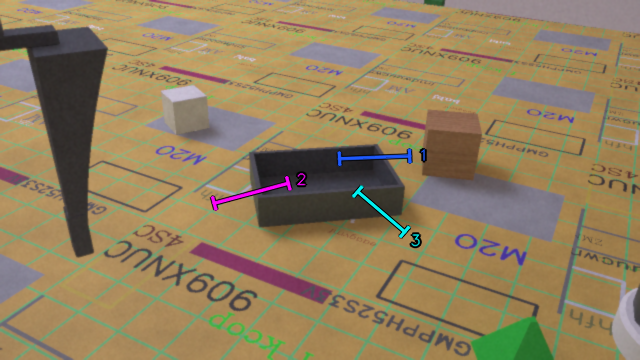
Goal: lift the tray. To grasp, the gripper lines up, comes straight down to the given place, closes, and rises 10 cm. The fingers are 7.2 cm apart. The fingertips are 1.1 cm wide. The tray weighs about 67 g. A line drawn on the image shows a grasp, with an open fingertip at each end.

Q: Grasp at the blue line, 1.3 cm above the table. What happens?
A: A finger hits the tray on the way in.
